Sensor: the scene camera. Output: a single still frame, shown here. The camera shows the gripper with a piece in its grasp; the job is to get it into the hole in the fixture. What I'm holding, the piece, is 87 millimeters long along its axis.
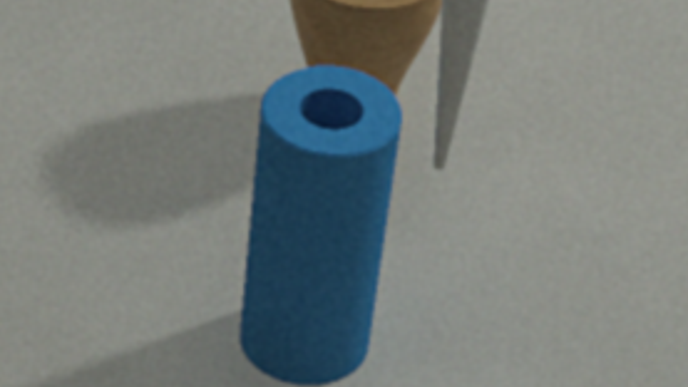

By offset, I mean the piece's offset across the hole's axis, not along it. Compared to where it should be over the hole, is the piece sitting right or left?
right
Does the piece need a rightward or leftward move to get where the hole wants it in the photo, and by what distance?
Leftward, 15.7 mm
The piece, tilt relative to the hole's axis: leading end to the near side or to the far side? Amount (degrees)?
0°
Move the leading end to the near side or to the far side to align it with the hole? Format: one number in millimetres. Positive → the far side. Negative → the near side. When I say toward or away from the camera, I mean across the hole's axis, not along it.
12.2
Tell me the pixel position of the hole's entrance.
[331, 108]
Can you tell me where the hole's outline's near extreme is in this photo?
[328, 129]
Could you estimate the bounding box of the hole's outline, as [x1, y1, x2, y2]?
[299, 88, 363, 129]
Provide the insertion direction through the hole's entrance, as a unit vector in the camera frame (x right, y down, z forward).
[-0.02, 0.69, 0.72]
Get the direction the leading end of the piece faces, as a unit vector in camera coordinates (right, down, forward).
[-0.02, 0.69, 0.72]
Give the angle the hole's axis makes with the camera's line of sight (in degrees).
50
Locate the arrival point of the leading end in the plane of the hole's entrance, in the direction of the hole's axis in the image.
[436, 180]
